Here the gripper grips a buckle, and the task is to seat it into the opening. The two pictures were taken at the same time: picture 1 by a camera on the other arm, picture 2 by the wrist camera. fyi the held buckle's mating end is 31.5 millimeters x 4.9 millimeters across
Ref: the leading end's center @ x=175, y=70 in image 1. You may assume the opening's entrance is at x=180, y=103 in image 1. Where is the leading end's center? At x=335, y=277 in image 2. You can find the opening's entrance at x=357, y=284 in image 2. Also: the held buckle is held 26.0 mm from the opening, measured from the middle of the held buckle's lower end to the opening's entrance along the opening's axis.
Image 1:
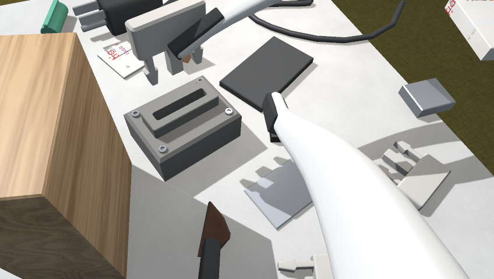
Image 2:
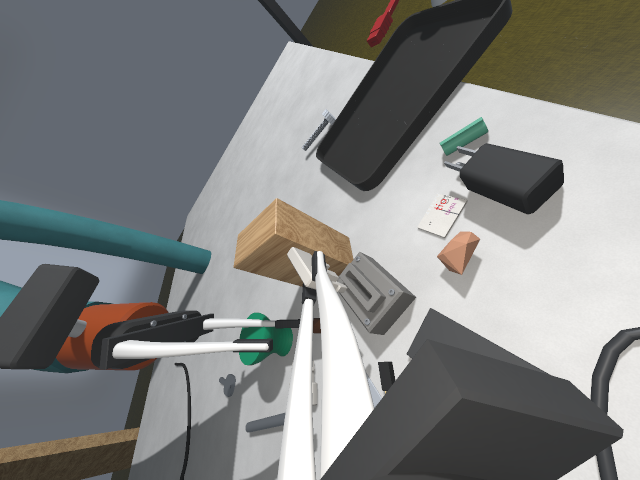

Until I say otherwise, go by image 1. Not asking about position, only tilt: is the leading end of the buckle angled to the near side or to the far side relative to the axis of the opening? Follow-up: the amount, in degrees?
0°
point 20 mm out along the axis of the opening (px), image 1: x=176, y=78
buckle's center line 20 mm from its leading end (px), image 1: x=170, y=38
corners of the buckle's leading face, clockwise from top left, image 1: x=147, y=79, x=196, y=56, x=202, y=62, x=152, y=86
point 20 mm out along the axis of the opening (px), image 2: x=341, y=279
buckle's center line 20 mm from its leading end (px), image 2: x=315, y=270
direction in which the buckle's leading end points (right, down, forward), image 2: [0.72, 0.33, 0.61]
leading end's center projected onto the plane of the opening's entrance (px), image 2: x=357, y=285
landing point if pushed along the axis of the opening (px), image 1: x=180, y=104
